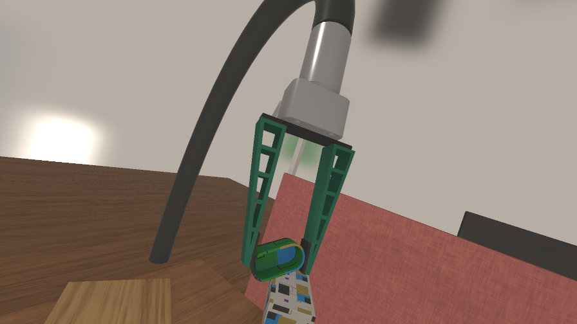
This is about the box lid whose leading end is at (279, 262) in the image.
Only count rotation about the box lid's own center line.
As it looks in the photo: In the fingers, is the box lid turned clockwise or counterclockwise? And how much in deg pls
Counterclockwise, 25 degrees
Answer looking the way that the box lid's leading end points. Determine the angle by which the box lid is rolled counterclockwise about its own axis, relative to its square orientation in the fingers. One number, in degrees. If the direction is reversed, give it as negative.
-25
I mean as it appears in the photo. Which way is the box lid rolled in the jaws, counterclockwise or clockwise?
Counterclockwise
